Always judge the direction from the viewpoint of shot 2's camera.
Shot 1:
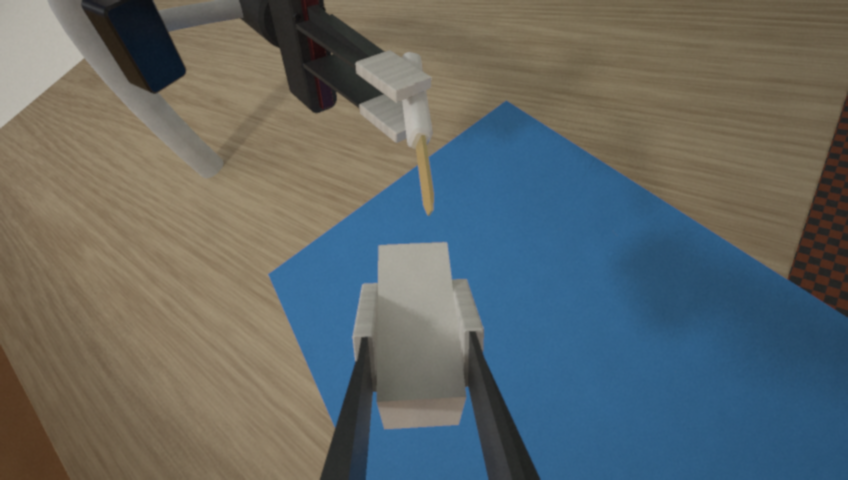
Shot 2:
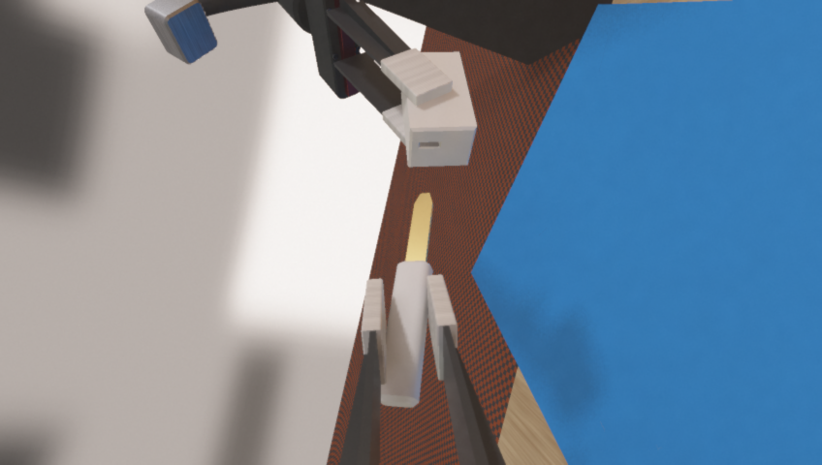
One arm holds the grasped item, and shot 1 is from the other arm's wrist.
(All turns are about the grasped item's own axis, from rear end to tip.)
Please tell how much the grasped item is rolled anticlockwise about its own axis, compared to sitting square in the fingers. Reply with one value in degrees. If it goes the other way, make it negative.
+15
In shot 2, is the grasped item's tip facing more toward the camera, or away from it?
Away
